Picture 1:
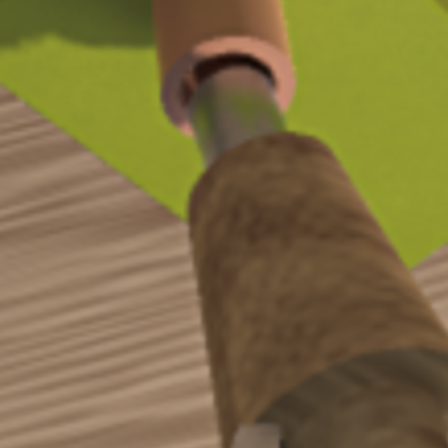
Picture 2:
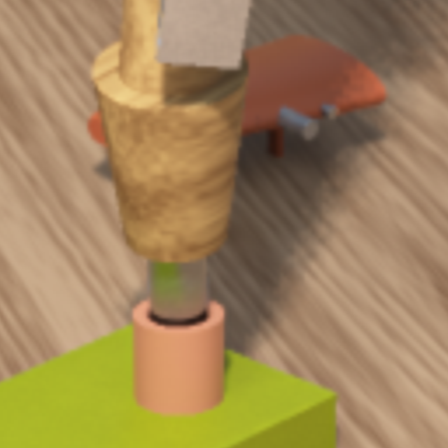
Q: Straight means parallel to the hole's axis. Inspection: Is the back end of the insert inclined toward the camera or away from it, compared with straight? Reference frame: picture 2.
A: The back end is inclined 10° toward the camera.
